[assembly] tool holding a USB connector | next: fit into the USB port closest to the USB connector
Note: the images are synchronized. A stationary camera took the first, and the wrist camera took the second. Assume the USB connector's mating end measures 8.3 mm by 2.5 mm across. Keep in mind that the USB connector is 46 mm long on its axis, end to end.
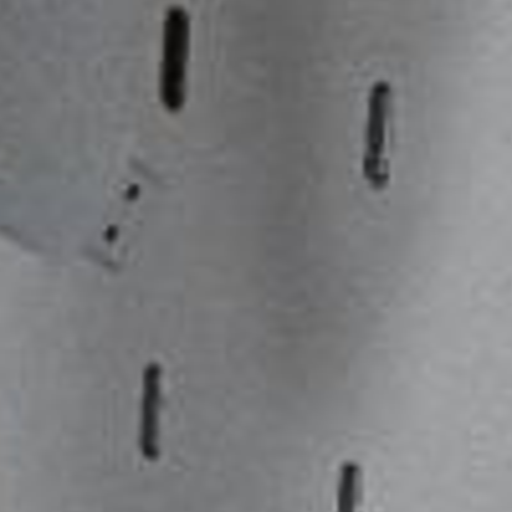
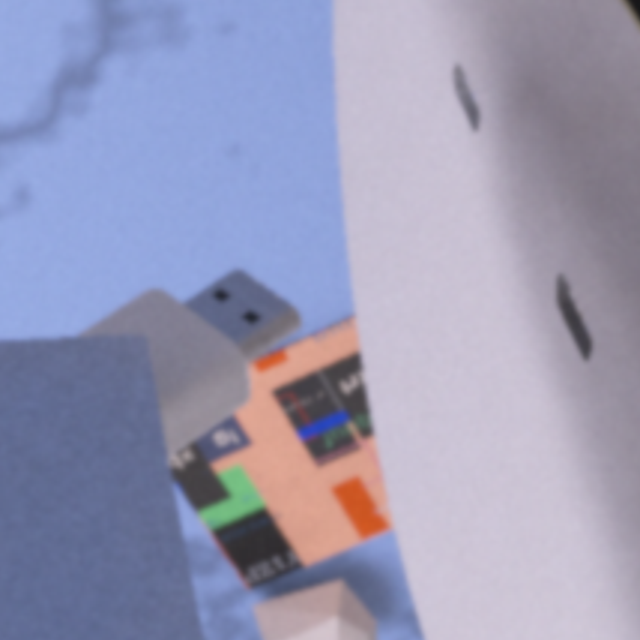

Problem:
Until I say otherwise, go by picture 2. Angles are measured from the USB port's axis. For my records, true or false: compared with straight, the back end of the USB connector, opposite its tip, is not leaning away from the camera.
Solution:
True
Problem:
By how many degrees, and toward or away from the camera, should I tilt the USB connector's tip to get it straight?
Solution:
19 degrees, toward the camera.
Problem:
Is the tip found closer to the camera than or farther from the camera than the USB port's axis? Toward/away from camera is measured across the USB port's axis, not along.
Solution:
farther
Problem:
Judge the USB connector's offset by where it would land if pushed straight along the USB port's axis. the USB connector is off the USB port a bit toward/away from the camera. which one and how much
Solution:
away, 3.8 mm
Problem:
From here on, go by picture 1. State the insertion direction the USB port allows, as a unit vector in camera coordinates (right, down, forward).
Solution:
[0.83, -0.09, 0.55]
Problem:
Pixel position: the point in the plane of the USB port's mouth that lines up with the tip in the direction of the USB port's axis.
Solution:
(370, 197)
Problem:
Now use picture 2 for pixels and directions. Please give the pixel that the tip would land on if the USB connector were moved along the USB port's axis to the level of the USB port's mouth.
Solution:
(554, 271)
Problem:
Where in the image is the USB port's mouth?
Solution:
(573, 317)
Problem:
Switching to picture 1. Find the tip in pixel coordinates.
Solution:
(136, 224)
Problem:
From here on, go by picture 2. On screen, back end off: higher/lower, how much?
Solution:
Lower, 26°
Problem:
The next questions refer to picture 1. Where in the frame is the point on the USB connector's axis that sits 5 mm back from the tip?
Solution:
(98, 200)
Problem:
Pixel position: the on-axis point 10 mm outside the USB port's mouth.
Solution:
(279, 146)
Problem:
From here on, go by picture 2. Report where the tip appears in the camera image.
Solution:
(269, 296)
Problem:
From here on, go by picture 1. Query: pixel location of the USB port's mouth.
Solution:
(378, 136)
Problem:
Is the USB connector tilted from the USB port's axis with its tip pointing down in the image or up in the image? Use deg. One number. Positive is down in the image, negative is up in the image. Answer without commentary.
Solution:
26
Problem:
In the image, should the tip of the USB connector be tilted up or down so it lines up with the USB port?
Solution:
up
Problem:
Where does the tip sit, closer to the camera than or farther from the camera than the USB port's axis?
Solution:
farther
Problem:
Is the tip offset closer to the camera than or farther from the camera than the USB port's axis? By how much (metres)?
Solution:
0.0020 m farther
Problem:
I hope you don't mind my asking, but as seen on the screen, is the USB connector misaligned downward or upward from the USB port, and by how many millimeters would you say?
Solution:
Downward, 4.9 mm
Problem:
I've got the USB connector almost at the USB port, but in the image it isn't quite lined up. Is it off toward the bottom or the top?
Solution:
bottom
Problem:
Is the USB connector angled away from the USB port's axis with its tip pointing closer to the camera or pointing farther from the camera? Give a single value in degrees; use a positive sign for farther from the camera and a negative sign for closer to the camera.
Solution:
19
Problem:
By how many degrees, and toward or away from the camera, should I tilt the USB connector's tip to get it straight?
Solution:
19 degrees, toward the camera.
